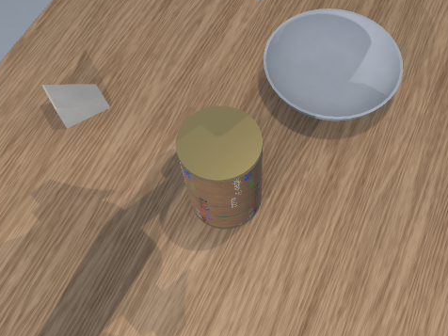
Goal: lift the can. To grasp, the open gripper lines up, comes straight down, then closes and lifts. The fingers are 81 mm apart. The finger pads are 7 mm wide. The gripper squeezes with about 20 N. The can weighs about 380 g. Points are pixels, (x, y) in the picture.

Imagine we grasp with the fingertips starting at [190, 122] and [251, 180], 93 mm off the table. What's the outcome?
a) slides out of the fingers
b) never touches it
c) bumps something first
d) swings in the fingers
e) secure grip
e
